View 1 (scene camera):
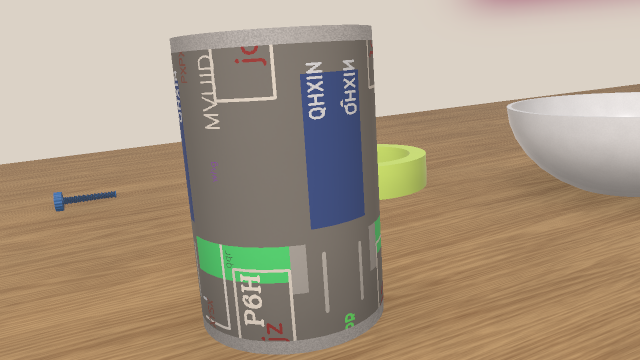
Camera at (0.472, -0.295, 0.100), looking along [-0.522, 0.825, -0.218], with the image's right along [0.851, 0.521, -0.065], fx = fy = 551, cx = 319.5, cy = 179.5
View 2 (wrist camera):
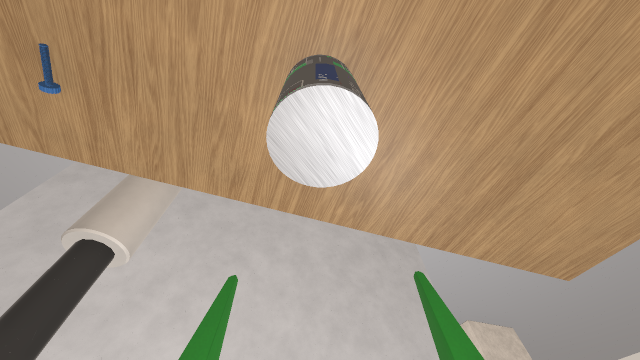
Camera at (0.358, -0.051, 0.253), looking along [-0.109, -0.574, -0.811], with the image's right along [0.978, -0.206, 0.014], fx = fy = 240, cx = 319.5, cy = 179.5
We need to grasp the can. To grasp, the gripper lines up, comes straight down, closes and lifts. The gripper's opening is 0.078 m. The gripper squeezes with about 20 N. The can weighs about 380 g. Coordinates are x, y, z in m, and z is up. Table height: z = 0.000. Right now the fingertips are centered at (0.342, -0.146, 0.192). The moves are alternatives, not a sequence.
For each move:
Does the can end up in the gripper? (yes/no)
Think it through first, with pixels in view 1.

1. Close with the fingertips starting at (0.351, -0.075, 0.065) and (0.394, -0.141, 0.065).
Open fingertips: (350, 134) and (370, 167)
Their height above the table: 0.065 m
Way in: clear.
The fingers overlap it by 0.045 m from their tips.
They meet a corner or a slope.
That's too steep for friction to hold.
Answer: no

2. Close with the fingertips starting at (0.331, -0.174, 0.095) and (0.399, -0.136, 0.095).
Open fingertips: (140, 85) and (388, 69)
Their height above the table: 0.095 m
Way in: clear.
The fingers overlap it by 0.015 m from their tips.
They meet a corner or a slope.
That's too steep for friction to hold.
Answer: no
